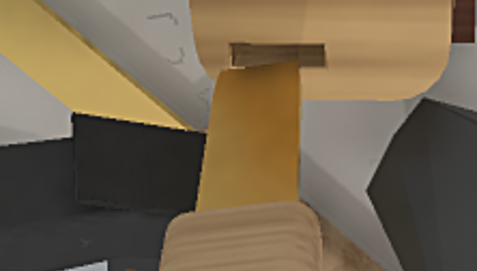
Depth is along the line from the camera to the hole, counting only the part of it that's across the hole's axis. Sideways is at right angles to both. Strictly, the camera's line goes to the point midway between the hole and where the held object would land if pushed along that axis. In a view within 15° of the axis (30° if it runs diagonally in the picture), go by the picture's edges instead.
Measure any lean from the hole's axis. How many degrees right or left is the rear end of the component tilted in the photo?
6.3° right.
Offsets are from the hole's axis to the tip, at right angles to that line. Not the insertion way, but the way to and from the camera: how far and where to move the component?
1.8 mm closer to the camera
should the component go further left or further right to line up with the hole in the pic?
further right
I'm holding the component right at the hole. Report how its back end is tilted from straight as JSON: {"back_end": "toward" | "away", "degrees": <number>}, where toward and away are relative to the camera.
{"back_end": "toward", "degrees": 2.7}
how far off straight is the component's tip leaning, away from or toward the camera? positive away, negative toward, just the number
+2.7°
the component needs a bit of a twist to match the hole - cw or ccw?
cw
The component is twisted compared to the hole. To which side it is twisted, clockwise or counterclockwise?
Counterclockwise
